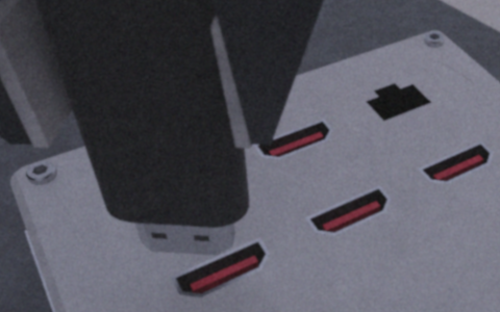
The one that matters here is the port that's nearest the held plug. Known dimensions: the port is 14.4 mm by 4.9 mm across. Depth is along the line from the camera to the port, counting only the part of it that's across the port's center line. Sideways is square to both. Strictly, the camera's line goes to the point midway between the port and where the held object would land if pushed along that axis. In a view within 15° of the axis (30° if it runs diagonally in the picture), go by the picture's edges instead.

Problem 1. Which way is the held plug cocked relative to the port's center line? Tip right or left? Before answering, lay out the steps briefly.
Tip at (187, 242)
30 mm back along its center line: (154, 90)
If it were straight, that would be at (143, 92)
The difference has a component of 11.4 px right
At about 8.71 px/mm, that's 11.4 / 8.71 = 1.3 mm
Its rear end leans asin(1.3 / 30) = 2° that way, so its tip points left
So: left

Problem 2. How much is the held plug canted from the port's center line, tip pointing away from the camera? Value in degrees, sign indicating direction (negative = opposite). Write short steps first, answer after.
Tip at (187, 242)
30 mm back along its center line: (154, 90)
If it were straight, that would be at (143, 92)
The difference has a component of 0.1 px away from the camera
At about 5.14 px/mm, that's 0.1 / 5.14 = 0.0 mm
Its rear end leans asin(0.0 / 30) = 0° that way
So: 0

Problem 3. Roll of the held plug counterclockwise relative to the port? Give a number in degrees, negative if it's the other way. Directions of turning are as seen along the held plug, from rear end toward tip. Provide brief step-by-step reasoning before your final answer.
Across its tip, its midline runs from (141, 240) to (233, 245)
Matched to the port, that would run from (142, 260) to (230, 226)
So it's rolled about 33° clockwise
So: -33

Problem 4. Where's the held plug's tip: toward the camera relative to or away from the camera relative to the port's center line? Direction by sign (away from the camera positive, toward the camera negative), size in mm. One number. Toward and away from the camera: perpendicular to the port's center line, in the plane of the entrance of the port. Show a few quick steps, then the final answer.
Tip at (187, 242), port at (224, 269)
Gap along the axis ≈ 6.6 mm
Pushed straight in, it lands at (194, 267)
Its miss has a component of 10.0 px away from the camera
Scale that way ≈ 4.9 px/mm
Offset = 10.0 / 4.9 = 2.0 mm
So: 2.0

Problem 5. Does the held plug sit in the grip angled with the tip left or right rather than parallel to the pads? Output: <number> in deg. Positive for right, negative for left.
-5
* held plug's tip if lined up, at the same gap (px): (218, 245)
